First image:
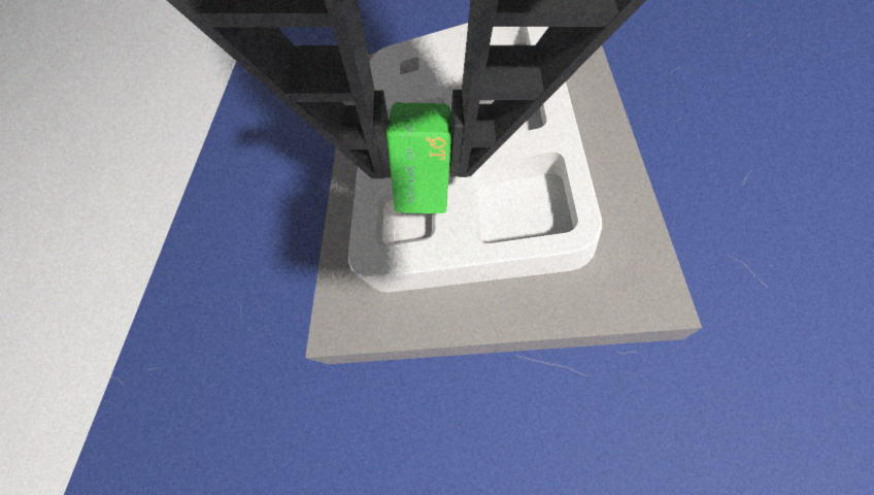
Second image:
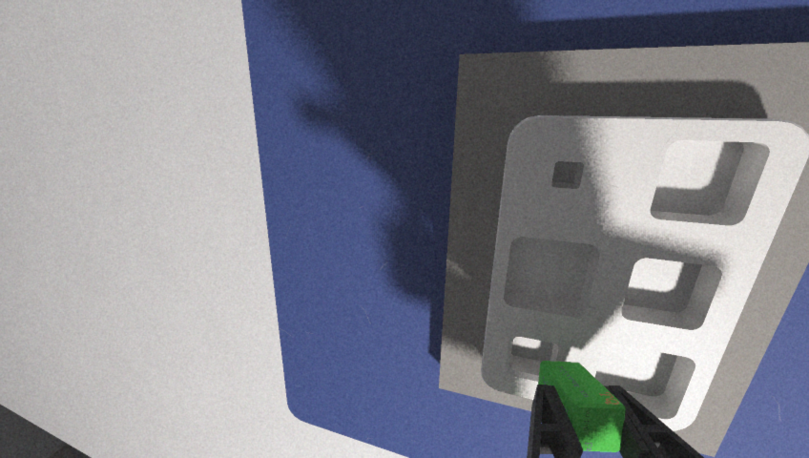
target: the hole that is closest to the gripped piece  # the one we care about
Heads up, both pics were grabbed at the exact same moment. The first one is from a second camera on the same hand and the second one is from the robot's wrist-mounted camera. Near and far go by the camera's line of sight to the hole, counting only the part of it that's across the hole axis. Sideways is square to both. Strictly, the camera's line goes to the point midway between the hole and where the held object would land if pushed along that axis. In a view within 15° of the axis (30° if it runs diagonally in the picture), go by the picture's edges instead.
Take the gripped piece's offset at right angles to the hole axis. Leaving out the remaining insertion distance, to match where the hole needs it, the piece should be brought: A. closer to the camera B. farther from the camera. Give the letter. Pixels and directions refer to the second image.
A
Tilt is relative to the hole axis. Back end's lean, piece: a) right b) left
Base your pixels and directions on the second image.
a
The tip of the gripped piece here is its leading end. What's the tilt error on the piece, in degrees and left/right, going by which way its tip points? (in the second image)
19.6° left
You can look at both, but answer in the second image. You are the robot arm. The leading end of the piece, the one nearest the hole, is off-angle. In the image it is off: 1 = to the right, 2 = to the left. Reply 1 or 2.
2
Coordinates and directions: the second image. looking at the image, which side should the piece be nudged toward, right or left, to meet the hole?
left
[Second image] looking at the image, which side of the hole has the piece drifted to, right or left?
right
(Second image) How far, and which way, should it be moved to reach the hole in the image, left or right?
8.7 mm left
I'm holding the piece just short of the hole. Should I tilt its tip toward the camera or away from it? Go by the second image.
Toward the camera.
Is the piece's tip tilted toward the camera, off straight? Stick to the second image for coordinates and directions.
No.
